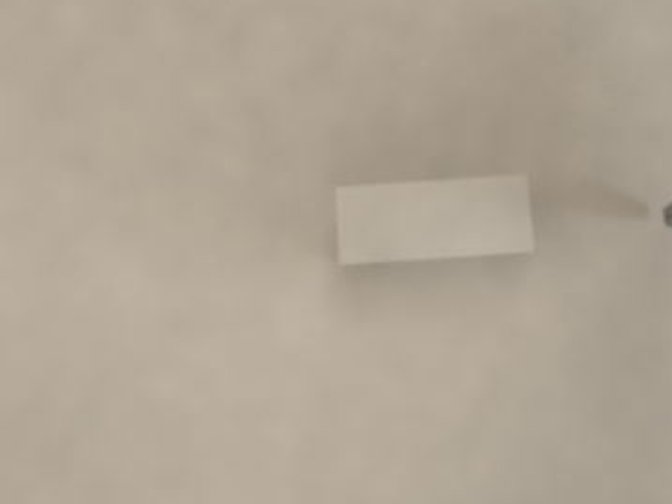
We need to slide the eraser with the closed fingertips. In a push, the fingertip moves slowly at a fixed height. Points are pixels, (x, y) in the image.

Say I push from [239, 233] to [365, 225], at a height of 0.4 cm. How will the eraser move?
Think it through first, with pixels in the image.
In the image, it goes mostly right.
The center of mass is at [433, 220].
The push's line passes through the center of mass.
Pushing right, through the center of mass, slides it with almost no turn.
Answer: It slides along with almost no turn.
